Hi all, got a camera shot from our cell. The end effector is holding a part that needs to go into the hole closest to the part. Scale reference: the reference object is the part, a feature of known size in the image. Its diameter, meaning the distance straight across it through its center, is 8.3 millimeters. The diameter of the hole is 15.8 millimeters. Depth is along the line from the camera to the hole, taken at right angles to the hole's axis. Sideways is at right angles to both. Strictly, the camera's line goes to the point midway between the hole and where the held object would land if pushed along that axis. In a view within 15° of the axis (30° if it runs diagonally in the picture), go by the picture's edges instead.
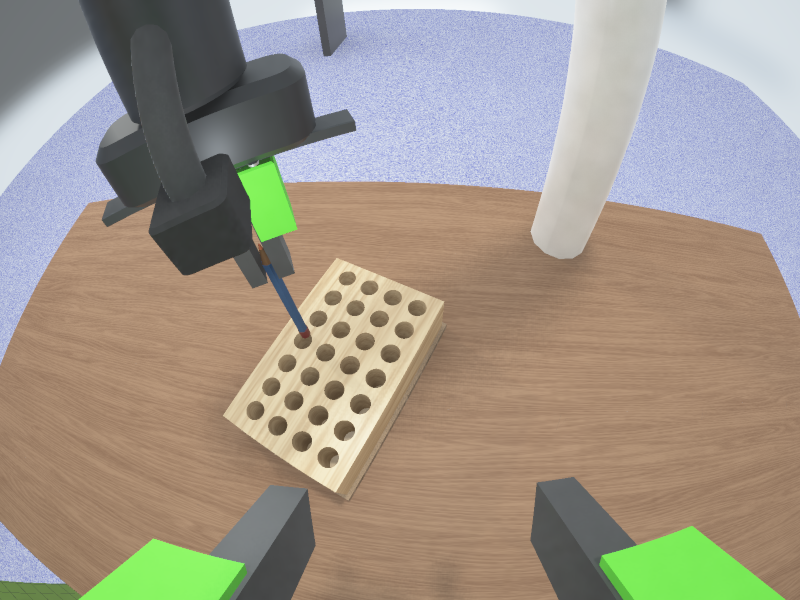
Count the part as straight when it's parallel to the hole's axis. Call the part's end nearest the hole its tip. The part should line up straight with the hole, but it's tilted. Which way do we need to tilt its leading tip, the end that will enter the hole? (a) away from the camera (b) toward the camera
b
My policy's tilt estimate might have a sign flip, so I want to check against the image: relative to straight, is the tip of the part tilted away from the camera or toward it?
The tip is tilted away from the camera.
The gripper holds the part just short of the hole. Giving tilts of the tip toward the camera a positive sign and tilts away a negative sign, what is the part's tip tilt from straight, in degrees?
-2°
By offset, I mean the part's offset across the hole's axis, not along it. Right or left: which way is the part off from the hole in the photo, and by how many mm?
Right, 4.7 mm
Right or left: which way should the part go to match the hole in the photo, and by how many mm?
Left, 4.7 mm
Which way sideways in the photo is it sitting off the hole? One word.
right
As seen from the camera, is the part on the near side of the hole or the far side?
far
